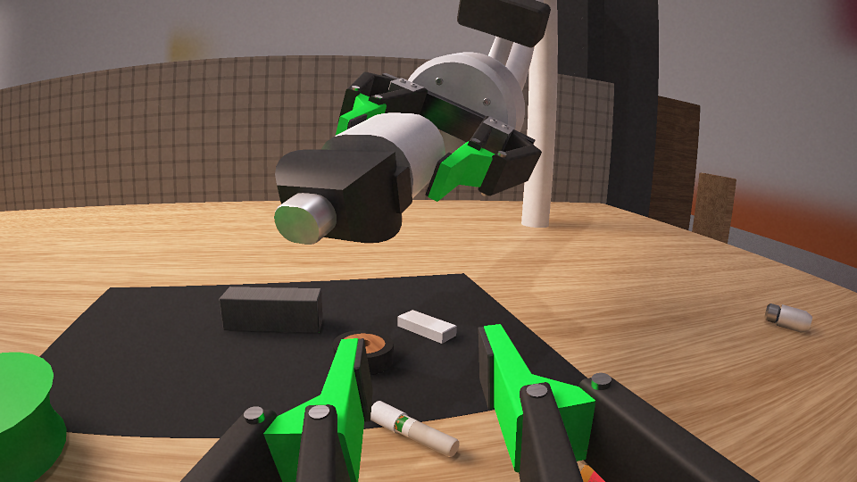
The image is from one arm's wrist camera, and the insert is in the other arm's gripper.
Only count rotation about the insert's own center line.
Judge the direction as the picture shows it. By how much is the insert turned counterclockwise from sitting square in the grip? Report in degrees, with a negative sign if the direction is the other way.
23

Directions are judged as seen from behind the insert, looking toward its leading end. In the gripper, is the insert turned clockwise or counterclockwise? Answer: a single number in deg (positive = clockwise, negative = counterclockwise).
23

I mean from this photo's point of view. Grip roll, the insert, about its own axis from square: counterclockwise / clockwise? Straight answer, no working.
counterclockwise
